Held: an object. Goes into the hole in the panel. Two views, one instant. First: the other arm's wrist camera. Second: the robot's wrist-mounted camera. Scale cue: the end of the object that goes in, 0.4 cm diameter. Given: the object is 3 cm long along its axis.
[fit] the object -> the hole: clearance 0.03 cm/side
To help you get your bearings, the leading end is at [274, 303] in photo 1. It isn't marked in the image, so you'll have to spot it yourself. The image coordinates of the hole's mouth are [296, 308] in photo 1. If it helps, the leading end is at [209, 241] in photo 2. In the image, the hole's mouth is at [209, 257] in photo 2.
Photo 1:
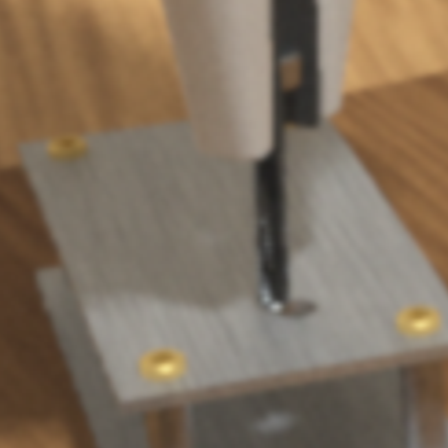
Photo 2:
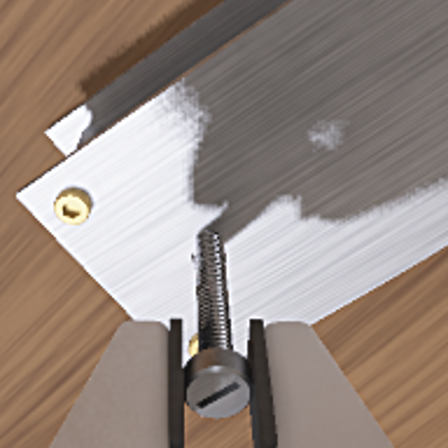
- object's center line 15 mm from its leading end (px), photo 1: [269, 178]
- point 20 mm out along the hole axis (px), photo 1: [282, 146]
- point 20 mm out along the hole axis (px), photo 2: [197, 354]
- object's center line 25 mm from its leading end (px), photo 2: [216, 367]
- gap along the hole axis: 0.3 mm
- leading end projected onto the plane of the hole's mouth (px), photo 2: [209, 240]
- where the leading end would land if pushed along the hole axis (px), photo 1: [274, 305]
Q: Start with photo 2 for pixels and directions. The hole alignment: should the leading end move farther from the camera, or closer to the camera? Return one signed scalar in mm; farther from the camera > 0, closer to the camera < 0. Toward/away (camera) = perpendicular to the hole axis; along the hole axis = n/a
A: +2.8
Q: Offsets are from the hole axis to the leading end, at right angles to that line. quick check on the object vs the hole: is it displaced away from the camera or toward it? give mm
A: toward the camera, 2.8 mm
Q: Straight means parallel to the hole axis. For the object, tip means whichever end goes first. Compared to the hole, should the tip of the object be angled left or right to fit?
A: Right.
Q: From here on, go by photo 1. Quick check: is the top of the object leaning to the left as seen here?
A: No.
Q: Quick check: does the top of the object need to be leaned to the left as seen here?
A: Yes.
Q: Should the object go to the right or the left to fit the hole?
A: It should go to the right.
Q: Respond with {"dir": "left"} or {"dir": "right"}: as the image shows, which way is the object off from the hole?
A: {"dir": "left"}
